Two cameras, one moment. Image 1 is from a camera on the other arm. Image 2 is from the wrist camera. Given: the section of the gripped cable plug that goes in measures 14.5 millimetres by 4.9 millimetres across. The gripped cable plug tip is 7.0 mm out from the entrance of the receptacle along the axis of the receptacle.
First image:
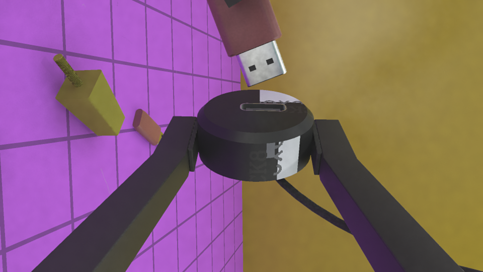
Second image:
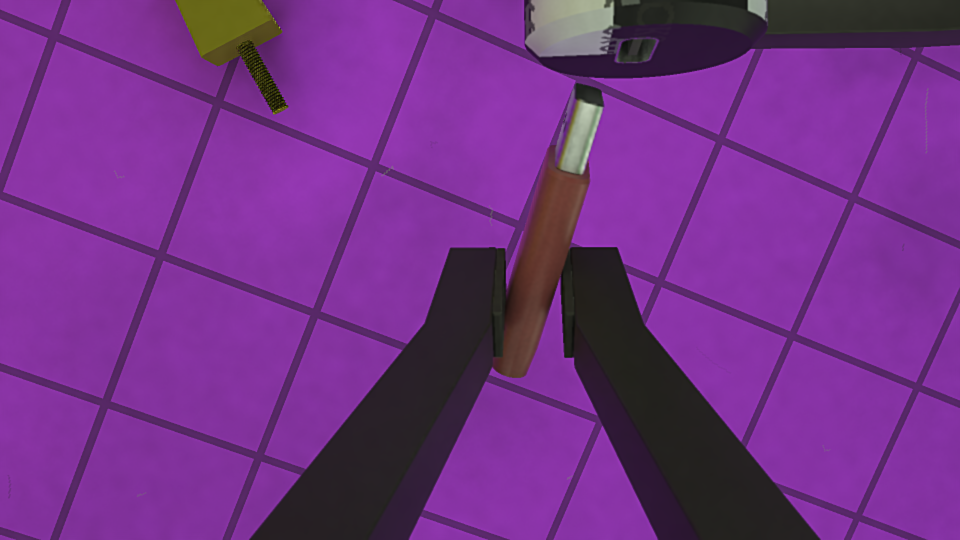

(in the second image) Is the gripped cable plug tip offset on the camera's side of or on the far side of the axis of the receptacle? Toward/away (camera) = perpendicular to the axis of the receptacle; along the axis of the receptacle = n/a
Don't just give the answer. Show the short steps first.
The second image: tip at (589, 93), receptacle at (635, 50)
The first image: tip at (267, 79), receptacle at (263, 107)
Let g be the gap along the axis, d the offset away from the second image's camera, and s the offset to the right in the second image
s ≈ -7.6 mm
In the second image it looks 6.2 mm out along the axis: 0.97 g + 0.25 d + 0.01 s = 6.2
In the first image it looks 1.2 mm across the axis (right is positive): -1.0 d + 0.09 s = 1.2
Solving: g = 7.0 mm, d = -1.9 mm
Final answer: camera's side
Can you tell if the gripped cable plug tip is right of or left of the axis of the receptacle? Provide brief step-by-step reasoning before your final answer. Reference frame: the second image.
Tip at (589, 93), receptacle at (635, 50)
Gap along the axis ≈ 7.0 mm
Pushed straight in, it lands at (588, 50)
Its miss has a component of 47.1 px left
Scale that way ≈ 6.18 px/mm
Offset = 47.1 / 6.18 = 7.6 mm
Final answer: left
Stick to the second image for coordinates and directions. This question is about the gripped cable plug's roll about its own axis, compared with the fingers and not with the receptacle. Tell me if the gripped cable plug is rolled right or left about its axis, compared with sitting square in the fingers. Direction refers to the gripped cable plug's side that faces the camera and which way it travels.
left
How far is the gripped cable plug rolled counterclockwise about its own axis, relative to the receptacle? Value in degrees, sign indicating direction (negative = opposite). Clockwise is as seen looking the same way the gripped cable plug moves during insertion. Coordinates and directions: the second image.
-2
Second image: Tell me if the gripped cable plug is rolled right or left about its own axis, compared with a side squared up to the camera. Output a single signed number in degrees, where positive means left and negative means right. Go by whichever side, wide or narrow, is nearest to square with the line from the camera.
-5
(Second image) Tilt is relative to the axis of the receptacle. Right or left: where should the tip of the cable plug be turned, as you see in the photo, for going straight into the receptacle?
left
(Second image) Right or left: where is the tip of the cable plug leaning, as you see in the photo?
right
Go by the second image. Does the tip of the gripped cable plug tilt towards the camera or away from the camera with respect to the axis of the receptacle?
towards
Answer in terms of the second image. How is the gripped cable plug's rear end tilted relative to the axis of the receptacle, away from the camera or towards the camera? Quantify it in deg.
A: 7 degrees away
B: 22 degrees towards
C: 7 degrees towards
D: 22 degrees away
D
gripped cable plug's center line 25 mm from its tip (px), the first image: (241, 10)
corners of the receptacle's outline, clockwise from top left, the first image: (241, 103), (284, 104), (285, 111), (240, 110)
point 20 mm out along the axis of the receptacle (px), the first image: (265, 49)
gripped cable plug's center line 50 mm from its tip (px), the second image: (512, 349)
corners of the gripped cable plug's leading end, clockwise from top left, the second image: (574, 81), (602, 88), (605, 106), (575, 98)
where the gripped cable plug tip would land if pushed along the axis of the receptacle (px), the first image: (266, 98)
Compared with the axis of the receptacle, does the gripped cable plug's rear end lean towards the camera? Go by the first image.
no
